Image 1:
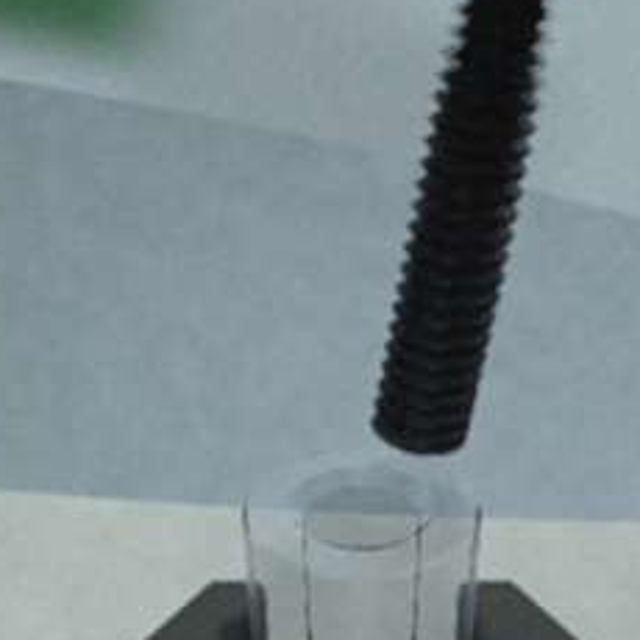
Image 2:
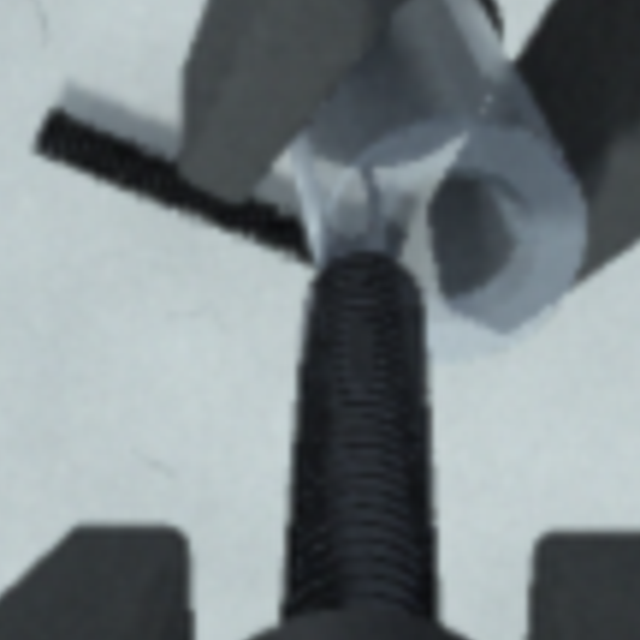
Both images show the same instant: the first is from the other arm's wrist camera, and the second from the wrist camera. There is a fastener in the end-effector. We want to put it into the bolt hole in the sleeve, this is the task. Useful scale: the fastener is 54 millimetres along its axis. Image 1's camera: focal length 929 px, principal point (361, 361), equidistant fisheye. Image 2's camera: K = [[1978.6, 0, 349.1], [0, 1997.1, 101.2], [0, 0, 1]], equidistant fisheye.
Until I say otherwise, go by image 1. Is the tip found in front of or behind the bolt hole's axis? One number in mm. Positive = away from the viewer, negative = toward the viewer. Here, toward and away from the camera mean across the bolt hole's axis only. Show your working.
Image 1: tip at (418, 433), bolt hole at (361, 504)
Image 2: tip at (363, 304), bolt hole at (454, 246)
Let g be the gap along the axis, d the offset away from image 1's camera, and s the offset to the right in image 1
s ≈ 4.3 mm
In image 1 it looks 5.5 mm out along the axis: 0.84 g + 0.54 d - 0.02 s = 5.5
In image 2 it looks -6.8 mm across the axis (right is positive): -0.81 d - 0.59 s = -6.8
Solving: g = 3.3 mm, d = 5.3 mm
Answer: 5.3
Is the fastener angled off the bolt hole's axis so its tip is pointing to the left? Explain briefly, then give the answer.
Tip at (418, 433)
30 mm back along its center line: (497, 49)
If it were straight, that would be at (426, 42)
The difference has a component of 70.7 px to the right
At about 14.54 px/mm, that's 70.7 / 14.54 = 4.9 mm
Its rear end leans asin(4.9 / 30) = 9° that way, so its tip points to the left
Answer: yes
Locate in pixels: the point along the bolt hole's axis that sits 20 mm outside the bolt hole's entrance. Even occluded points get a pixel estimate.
(361, 248)
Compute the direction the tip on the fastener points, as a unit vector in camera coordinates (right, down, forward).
[-0.16, 0.90, 0.40]
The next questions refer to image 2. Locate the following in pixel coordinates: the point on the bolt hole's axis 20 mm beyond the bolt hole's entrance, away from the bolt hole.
(516, 404)
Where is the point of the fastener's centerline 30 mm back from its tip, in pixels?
(361, 544)
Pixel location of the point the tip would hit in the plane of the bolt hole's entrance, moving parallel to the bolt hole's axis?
(357, 280)
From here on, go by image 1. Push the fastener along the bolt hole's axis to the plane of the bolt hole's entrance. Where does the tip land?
(417, 469)
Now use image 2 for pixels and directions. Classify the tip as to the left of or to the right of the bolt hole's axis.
left
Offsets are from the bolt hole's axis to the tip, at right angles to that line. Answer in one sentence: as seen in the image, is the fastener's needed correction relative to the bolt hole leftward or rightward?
Its needed correction is rightward.
